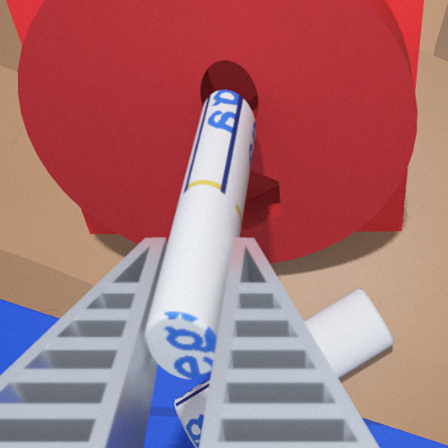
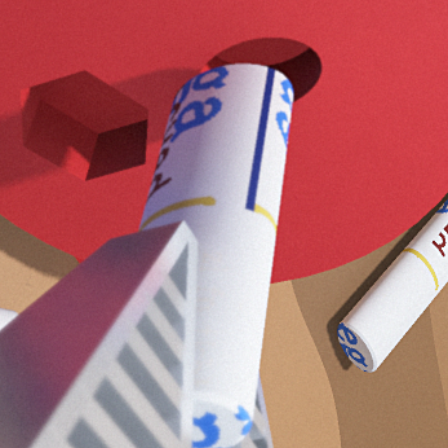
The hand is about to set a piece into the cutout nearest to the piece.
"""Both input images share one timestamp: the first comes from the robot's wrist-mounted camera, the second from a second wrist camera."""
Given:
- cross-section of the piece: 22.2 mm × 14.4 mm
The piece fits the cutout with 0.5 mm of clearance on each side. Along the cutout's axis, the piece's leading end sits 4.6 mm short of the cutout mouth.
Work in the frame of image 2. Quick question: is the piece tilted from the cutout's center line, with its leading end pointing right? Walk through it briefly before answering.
Leading end at [233, 98]
30 mm back along its center line: [210, 210]
If it were straight, that would be at [216, 213]
The difference has a component of 5.9 px left
At about 6.48 px/mm, that's 5.9 / 6.48 = 0.9 mm
Its tail end leans asin(0.9 / 30) = 2° that way, so its leading end points right
Answer: yes
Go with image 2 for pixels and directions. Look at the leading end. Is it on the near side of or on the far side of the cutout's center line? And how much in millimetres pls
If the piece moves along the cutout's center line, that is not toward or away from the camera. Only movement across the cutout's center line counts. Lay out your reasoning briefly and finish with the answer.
Image 2: leading end at [233, 98], cutout at [259, 76]
Image 1: leading end at [229, 123], cutout at [229, 99]
Let g be the gap along the axis, d the offset away from image 2's camera, and s the offset to the right in image 2
s ≈ -4.2 mm
In image 2 it looks 4.4 mm out along the axis: 0.58 g + 0.82 d + 0.02 s = 4.4
In image 1 it looks 1.1 mm across the axis (right is positive): 0.97 d + 0.26 s = 1.1
Solving: g = 4.5 mm, d = 2.3 mm
Answer: far side, 2.3 mm
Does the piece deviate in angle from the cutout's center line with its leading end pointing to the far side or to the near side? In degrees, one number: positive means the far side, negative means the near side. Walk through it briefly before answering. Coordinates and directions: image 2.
If it were straight, the piece would be seen about 37° from end-on
It's seen about 36° from end-on
Its tail end leans 37 - 36 = 1° to the near side, so its leading end points to the far side
Answer: 1
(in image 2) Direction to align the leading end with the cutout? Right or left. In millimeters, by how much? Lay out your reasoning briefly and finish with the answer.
Leading end at [233, 98], cutout at [259, 76]
Gap along the axis ≈ 4.6 mm
Pushed straight in, it lands at [235, 83]
Its miss has a component of 23.4 px left
Scale that way ≈ 5.61 px/mm
Offset = 23.4 / 5.61 = 4.2 mm
Answer: right, 4.2 mm
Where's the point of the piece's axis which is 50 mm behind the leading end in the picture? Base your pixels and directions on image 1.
[200, 263]
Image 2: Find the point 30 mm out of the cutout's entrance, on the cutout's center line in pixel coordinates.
[246, 186]
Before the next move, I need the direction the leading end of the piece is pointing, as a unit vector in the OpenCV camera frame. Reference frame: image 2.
[0.02, -0.69, 0.72]
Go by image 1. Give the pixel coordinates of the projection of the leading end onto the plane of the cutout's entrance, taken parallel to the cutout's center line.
[230, 113]
